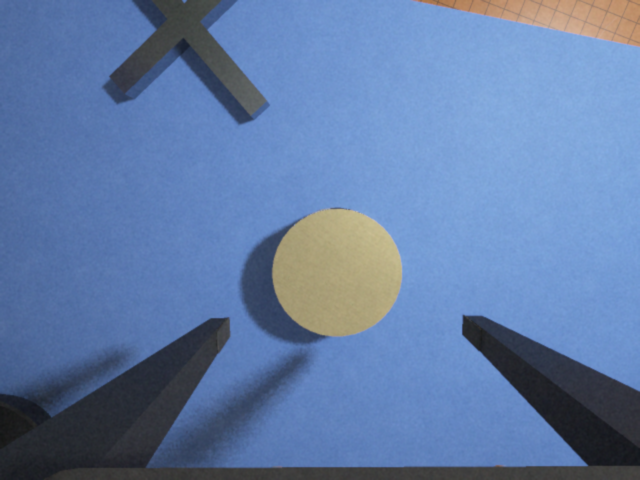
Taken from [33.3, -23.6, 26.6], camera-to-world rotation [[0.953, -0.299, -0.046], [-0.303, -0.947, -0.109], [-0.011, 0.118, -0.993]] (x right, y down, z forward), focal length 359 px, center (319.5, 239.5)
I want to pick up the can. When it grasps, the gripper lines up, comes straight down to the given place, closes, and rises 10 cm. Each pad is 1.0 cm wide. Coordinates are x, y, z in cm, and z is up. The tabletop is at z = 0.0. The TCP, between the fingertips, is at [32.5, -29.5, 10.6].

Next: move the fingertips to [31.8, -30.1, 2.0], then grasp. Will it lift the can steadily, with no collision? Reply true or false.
true

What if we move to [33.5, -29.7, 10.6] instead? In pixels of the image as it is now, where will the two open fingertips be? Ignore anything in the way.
[250, 324] and [483, 322]

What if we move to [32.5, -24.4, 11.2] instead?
[187, 222] and [436, 219]

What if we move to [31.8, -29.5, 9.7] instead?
[220, 324] and [439, 322]

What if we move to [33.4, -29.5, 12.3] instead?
[237, 335] and [497, 333]
